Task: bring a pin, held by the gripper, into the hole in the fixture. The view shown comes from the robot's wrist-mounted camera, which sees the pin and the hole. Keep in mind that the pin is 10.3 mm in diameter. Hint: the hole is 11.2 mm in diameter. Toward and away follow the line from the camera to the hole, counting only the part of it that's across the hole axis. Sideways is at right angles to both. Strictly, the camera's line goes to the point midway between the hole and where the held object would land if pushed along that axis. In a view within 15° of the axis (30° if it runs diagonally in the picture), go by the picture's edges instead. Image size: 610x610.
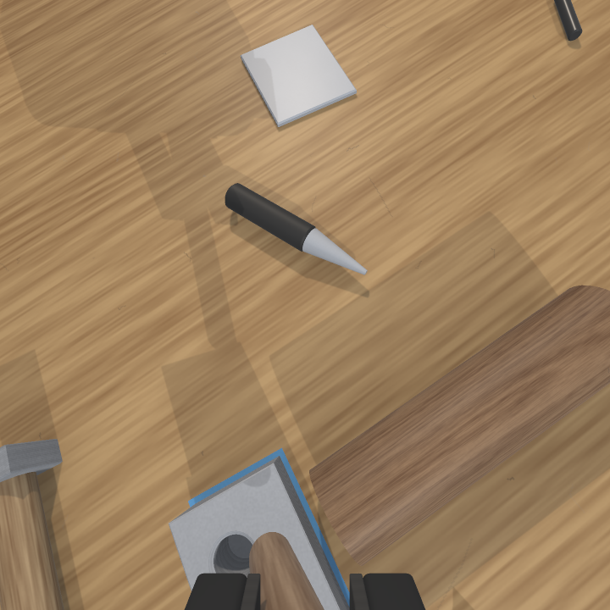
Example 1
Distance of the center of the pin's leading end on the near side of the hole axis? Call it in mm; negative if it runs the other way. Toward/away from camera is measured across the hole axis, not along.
+8
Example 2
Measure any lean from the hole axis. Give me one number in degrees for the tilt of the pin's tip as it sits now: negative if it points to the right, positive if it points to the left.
+9°
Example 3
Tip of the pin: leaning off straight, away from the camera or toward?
Away
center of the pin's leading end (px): (270, 557)
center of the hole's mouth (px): (233, 560)
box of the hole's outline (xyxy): [212, 535, 254, 586]
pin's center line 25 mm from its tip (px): (284, 603)
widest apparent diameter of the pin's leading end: 53 px
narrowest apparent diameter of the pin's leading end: 43 px
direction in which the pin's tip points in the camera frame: [-0.19, 0.37, 0.91]
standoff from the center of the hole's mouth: 10 mm
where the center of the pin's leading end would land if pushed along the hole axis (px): (274, 542)
